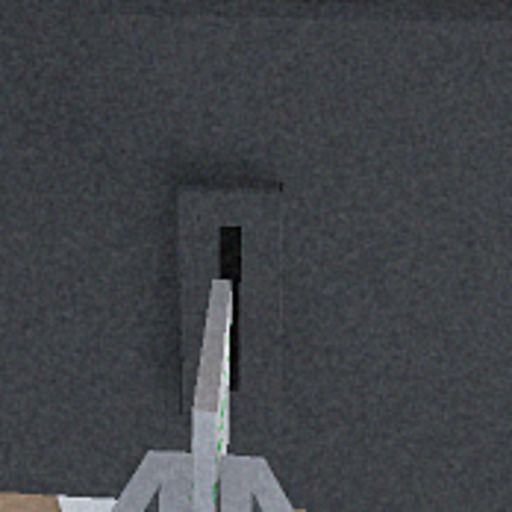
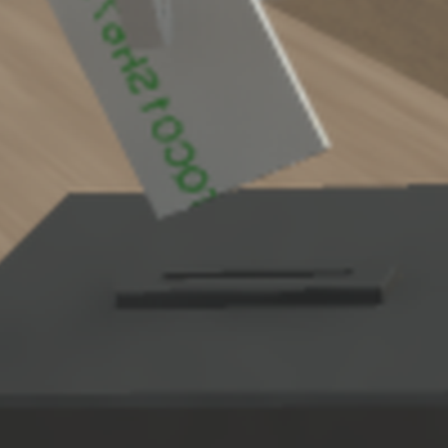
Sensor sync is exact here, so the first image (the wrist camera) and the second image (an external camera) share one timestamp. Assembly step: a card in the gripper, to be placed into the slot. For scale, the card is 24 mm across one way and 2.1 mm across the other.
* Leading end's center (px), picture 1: (219, 388)
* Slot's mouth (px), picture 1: (229, 310)
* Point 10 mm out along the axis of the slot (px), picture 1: (229, 374)
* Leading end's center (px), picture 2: (244, 183)
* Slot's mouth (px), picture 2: (256, 274)
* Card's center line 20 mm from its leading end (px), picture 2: (172, 41)
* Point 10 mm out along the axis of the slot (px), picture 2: (248, 197)
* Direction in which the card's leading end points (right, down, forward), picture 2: [0.46, 0.88, 0.12]
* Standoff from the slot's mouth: 12.2 mm
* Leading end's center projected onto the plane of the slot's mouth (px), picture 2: (253, 277)
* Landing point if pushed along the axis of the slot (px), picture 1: (220, 309)
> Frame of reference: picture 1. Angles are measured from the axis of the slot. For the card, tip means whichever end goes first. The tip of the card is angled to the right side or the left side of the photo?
It is angled to the right side.
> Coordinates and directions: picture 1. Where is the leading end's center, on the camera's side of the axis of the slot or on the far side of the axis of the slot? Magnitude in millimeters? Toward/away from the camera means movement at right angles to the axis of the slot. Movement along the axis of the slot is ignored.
Camera's side, 0.1 mm
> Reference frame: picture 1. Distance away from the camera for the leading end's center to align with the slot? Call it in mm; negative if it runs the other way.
+0.1
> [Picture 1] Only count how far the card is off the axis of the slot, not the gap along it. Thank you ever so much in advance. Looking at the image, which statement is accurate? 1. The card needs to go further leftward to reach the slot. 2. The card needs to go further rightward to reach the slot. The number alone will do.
2
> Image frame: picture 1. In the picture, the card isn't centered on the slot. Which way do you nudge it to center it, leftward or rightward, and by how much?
Rightward, 1.1 mm
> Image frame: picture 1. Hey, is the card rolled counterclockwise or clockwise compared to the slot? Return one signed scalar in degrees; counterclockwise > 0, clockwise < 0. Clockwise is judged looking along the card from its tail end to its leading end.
-1
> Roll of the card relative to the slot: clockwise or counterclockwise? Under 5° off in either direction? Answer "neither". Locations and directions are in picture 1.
neither
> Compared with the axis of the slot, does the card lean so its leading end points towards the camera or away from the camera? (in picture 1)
Away
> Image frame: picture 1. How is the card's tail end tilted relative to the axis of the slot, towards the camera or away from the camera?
Towards
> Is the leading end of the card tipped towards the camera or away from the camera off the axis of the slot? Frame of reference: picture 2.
Towards
